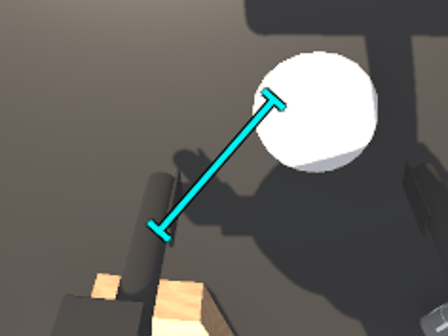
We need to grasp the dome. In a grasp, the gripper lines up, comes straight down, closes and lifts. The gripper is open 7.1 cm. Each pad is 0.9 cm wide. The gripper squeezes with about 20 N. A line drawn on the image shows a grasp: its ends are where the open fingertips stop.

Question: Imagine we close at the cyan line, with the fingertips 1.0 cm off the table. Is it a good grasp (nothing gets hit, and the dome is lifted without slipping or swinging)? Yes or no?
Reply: No
